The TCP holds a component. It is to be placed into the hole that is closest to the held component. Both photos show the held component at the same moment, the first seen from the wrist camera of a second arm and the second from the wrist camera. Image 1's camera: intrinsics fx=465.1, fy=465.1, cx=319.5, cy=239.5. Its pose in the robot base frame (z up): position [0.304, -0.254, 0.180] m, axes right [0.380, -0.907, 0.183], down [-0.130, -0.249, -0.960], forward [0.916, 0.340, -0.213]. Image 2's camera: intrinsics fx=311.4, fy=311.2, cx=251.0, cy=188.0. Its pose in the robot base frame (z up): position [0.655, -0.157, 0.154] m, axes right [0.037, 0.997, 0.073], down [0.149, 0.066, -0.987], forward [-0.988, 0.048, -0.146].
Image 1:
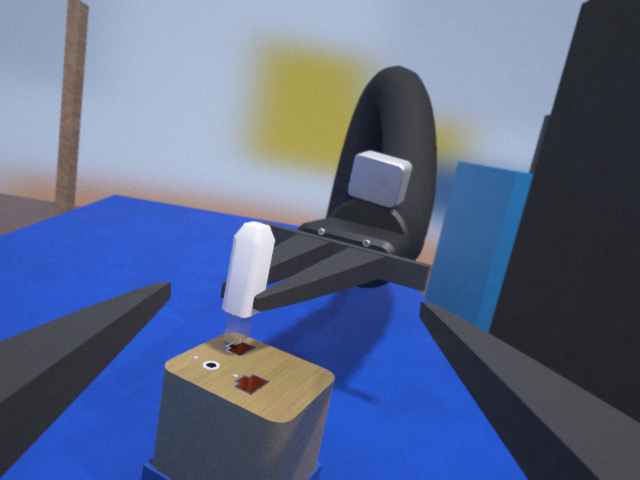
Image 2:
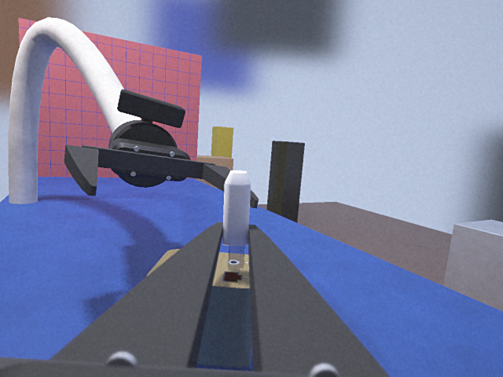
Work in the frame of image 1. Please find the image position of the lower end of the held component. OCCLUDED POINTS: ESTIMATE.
x=236, y=339
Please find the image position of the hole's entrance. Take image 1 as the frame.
x=241, y=348
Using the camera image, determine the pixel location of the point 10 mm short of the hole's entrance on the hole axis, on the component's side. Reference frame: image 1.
x=244, y=329
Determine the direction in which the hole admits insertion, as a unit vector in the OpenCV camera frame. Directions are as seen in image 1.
[-0.18, 0.96, 0.21]
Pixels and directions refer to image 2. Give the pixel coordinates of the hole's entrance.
x=230, y=276
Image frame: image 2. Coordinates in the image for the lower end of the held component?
x=234, y=266
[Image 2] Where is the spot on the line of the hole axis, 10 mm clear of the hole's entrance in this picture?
x=231, y=260
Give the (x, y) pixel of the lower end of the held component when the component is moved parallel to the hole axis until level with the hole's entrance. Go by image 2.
x=233, y=275
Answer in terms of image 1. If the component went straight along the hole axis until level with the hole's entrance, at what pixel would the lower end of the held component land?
x=235, y=349
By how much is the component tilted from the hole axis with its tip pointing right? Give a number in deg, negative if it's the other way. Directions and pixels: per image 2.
1
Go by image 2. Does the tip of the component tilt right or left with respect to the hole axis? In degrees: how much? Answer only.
Right, 1 degree
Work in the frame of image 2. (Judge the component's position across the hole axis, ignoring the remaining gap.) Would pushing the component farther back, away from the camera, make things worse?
Yes
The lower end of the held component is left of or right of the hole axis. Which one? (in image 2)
Right
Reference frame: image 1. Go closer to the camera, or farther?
Farther.
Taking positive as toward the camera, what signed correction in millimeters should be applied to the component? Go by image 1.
-1.5 mm
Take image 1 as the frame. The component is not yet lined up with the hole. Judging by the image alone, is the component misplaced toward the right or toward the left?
Toward the left
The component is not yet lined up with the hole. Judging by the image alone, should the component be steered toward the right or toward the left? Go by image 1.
Toward the right
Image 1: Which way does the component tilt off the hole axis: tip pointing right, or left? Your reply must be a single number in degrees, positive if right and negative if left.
-1
